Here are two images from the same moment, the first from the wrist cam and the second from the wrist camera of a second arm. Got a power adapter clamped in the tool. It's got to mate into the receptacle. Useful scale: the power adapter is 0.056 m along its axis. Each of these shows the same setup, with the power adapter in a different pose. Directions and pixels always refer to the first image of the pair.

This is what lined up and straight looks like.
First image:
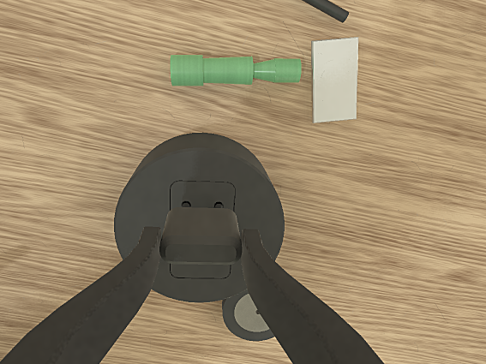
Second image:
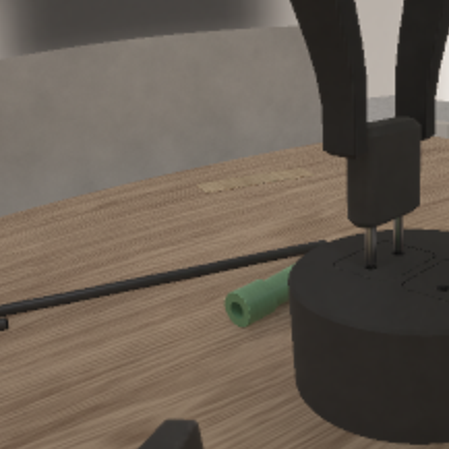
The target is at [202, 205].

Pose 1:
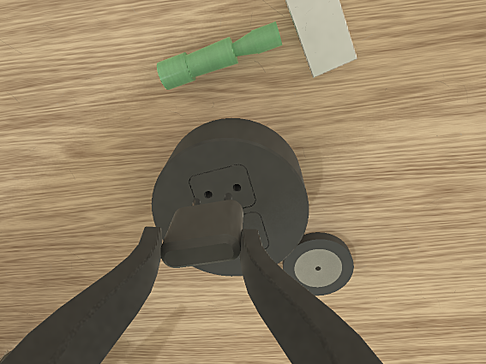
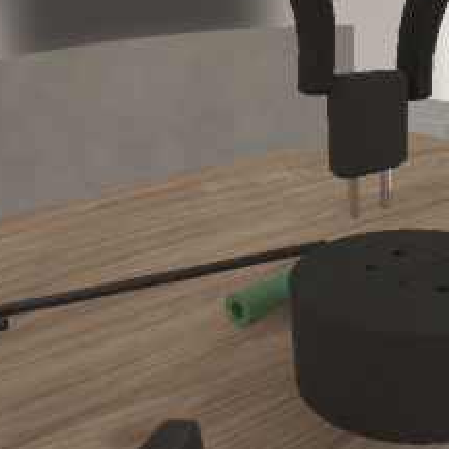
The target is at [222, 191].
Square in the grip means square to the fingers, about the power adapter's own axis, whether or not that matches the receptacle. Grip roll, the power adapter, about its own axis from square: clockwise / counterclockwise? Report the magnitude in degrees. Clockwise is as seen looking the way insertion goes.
Counterclockwise, 16°

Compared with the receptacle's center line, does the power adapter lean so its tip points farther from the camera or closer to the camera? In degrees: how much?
0°

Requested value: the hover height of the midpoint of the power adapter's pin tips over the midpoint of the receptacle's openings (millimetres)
20 mm

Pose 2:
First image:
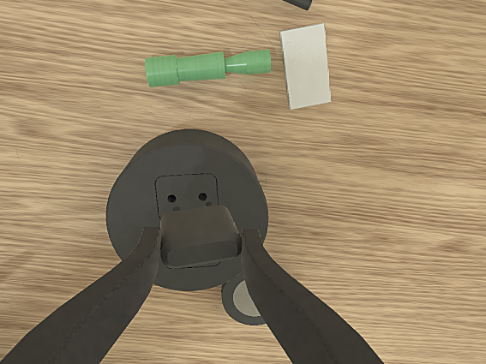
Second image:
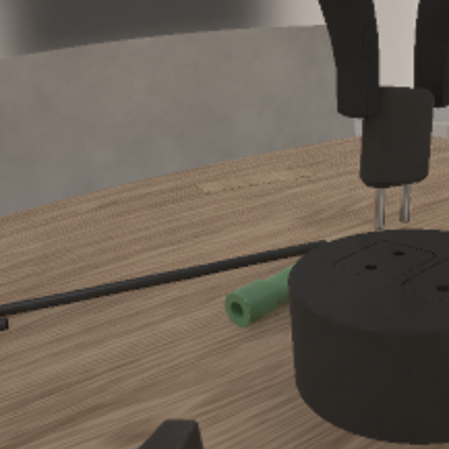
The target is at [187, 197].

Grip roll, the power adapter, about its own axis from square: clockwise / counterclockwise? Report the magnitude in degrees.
Counterclockwise, 8°

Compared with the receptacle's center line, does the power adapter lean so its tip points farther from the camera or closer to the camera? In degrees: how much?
Farther, 1°

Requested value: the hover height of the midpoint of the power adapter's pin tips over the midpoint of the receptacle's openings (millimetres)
14 mm

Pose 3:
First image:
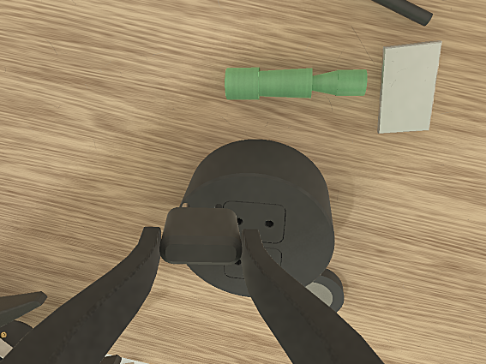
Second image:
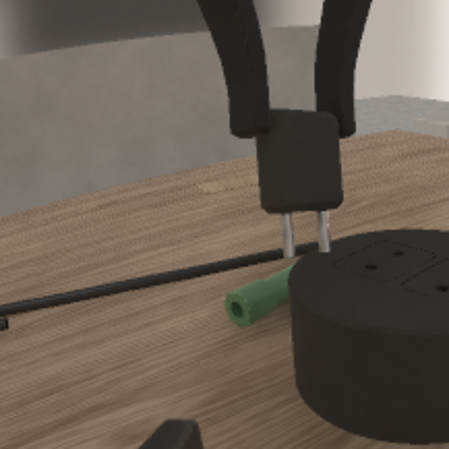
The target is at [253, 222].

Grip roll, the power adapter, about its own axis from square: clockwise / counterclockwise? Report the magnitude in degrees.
0°

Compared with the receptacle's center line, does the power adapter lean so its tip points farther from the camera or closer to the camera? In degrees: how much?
Farther, 16°

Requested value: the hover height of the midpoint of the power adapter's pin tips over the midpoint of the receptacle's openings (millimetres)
8 mm

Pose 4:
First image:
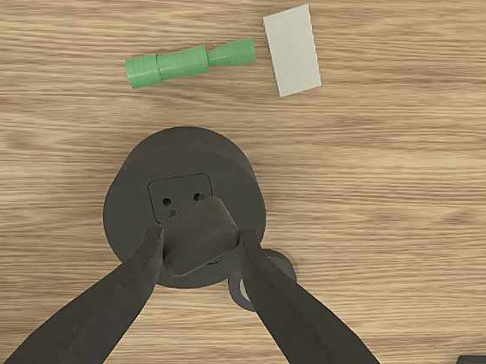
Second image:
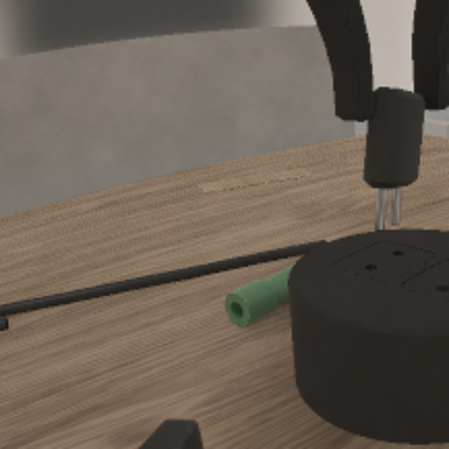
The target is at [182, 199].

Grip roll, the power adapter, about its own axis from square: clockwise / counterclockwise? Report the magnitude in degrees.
Counterclockwise, 28°

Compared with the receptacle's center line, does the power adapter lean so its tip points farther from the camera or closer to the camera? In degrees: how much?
Farther, 4°

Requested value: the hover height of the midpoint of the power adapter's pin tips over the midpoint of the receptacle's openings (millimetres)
13 mm

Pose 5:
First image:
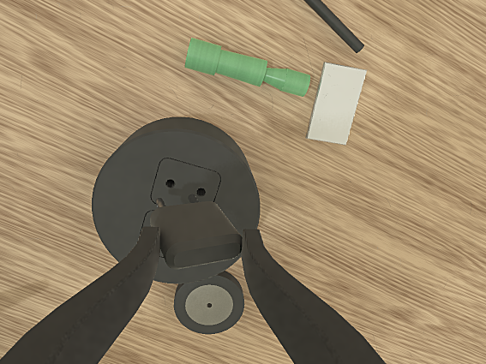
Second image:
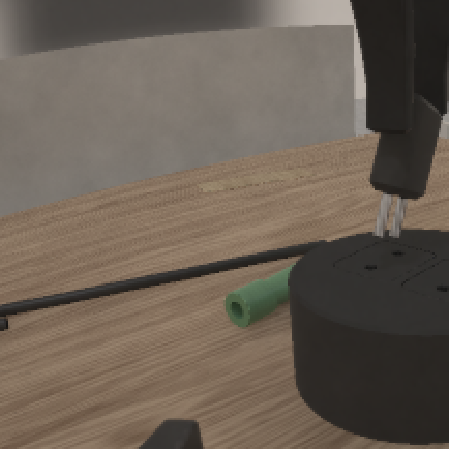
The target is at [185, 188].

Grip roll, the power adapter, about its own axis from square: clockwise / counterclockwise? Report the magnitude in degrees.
Clockwise, 1°

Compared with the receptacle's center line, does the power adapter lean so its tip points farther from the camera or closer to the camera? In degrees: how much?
Closer, 4°

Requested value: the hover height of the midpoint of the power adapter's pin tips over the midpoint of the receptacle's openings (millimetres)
12 mm
